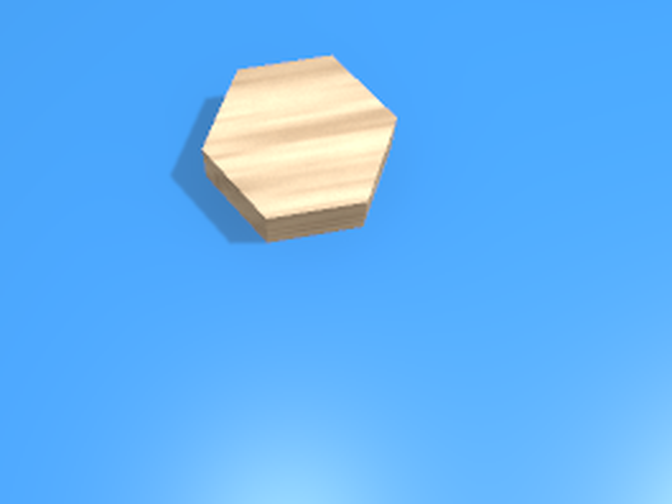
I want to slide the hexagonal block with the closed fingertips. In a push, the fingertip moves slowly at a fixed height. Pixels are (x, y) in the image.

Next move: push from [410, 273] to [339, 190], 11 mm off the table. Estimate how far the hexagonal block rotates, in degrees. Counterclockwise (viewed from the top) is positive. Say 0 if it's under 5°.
0
